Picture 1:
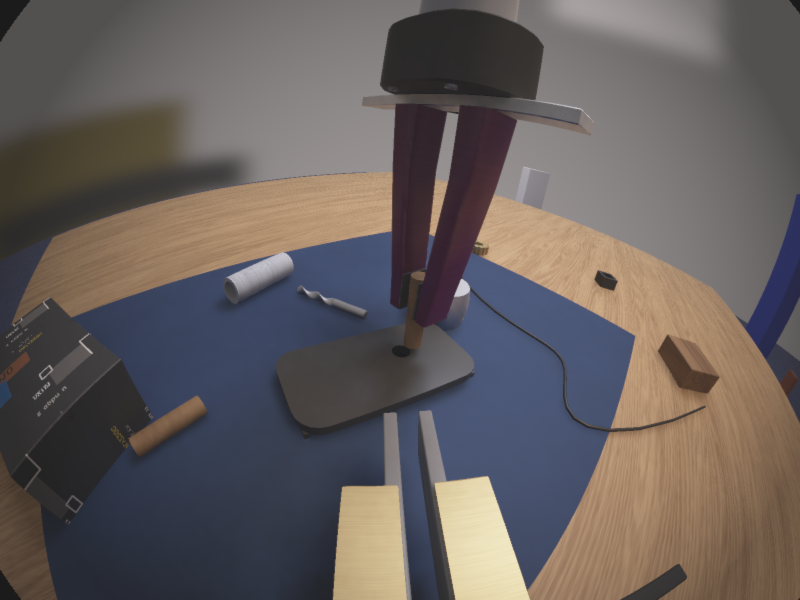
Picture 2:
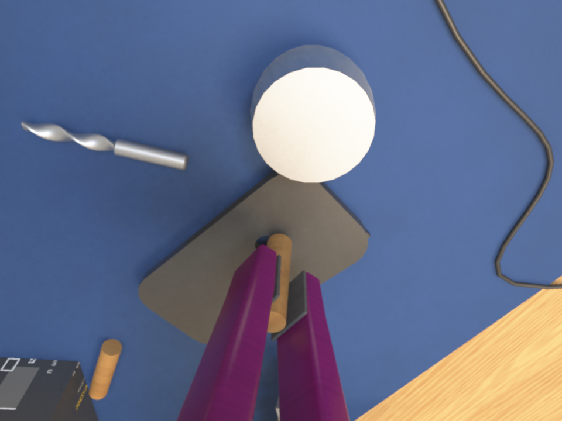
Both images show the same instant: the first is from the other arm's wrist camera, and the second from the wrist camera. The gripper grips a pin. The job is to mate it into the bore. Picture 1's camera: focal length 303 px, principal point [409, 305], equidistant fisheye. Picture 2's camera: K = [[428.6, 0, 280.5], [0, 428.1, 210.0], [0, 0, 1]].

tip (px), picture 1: [412, 343]
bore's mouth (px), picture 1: [401, 351]
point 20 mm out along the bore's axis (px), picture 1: [405, 324]
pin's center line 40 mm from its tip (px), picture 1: [419, 284]
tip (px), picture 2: [279, 243]
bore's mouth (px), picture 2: [267, 245]
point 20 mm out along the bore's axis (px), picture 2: [265, 275]
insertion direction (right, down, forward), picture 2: [0.02, -0.55, 0.84]
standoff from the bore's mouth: 0.4 cm
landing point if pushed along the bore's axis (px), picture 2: [279, 238]
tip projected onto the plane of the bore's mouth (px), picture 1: [411, 348]

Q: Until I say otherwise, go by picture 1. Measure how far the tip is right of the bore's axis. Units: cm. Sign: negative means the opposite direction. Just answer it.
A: +0.6

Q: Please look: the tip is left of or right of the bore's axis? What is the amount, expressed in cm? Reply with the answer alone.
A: right, 0.6 cm

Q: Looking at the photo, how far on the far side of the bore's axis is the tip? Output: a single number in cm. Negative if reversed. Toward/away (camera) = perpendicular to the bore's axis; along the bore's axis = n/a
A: +0.4

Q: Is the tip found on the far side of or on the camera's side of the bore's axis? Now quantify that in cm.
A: far side, 0.4 cm

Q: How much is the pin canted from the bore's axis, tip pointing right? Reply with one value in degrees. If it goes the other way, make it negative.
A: +2

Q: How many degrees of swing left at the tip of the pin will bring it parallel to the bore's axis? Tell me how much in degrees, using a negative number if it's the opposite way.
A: +2

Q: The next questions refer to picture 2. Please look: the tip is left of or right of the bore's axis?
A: right
